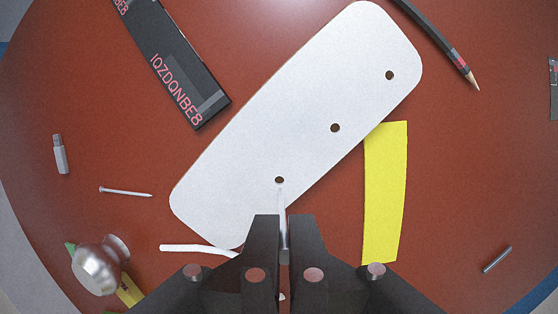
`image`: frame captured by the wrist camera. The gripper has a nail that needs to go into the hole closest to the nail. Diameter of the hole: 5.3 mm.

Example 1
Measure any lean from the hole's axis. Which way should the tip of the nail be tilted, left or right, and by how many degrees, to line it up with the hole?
Right, 2 degrees

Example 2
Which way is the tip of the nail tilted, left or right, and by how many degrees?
Left, 2 degrees

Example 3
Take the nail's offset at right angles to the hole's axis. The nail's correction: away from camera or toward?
Toward the camera.

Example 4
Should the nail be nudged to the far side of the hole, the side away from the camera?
No

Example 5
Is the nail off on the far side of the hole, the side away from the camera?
Yes

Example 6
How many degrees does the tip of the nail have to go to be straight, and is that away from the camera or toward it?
7°, toward the camera
